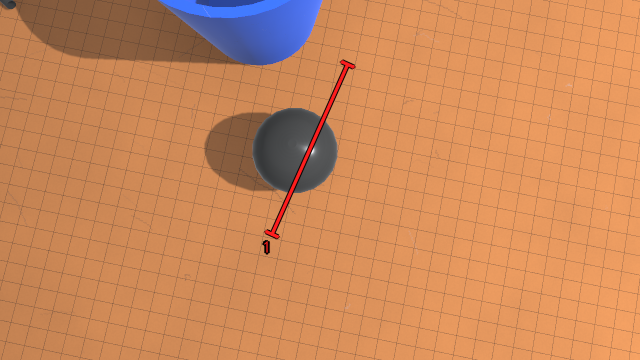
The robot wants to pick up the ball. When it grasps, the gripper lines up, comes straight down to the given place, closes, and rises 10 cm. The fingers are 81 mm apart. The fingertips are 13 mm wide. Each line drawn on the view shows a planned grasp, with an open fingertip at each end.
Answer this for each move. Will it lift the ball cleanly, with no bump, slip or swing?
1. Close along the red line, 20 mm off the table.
Yes.
